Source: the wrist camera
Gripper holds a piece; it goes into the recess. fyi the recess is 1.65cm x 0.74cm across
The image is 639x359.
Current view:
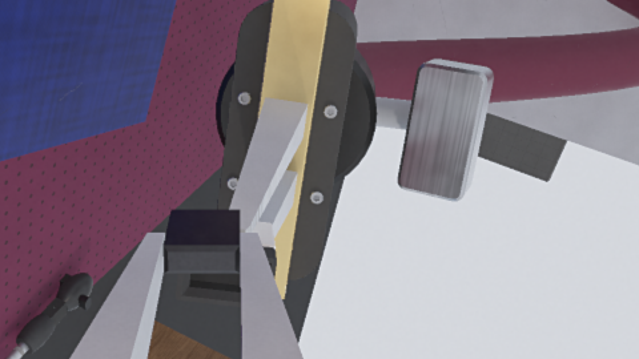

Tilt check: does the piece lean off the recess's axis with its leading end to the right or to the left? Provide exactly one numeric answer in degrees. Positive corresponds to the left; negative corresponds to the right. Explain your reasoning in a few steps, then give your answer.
Leading end at [205, 220]
20 mm back along its center line: [202, 257]
If it were straight, that would be at [202, 256]
The difference has a component of 0.0 px to the left
At about 5.05 px/mm, that's 0.0 / 5.05 = 0.0 mm
Its back end leans asin(0.0 / 20) = 0° that way
Answer: 0

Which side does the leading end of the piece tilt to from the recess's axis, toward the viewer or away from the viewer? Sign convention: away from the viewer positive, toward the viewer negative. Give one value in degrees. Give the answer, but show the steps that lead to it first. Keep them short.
If it were straight, the piece would be seen about 21° from end-on
It's seen about 22° from end-on
Its back end leans 22 - 21 = 1° away from the viewer, so its leading end points toward the viewer
Answer: -1

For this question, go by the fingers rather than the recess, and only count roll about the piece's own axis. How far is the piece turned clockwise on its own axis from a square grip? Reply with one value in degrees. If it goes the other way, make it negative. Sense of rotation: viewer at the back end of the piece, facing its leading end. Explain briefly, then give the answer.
Across its leading end, its midline runs from [176, 220] to [235, 220]
Square in the fingers, that would run from [176, 220] to [235, 220]
So it's rolled about 0°
Answer: 0

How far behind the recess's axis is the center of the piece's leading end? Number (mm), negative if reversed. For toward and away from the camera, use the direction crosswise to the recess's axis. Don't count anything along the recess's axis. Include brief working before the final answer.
Leading end at [205, 220], recess at [225, 279]
Gap along the axis ≈ 2.7 mm
Pushed straight in, it lands at [206, 216]
Its miss has a component of 61.9 px toward the viewer
Scale that way ≈ 4.05 px/mm
Offset = 61.9 / 4.05 = 15.3 mm
Answer: -15.3

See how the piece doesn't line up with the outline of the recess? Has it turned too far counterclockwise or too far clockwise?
counterclockwise

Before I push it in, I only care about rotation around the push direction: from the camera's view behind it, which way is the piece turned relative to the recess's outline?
Counterclockwise

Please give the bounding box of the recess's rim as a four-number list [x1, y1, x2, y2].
[188, 260, 263, 297]

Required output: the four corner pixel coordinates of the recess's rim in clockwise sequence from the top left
[192, 260], [263, 268], [259, 297], [188, 289]

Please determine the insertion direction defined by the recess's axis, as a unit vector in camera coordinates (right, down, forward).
[0.01, -0.28, 0.96]

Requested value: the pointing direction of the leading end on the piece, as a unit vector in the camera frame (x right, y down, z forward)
[0.01, -0.29, 0.96]

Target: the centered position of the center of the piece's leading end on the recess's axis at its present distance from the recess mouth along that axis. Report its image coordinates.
[225, 284]

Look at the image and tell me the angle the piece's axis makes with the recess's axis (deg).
1°
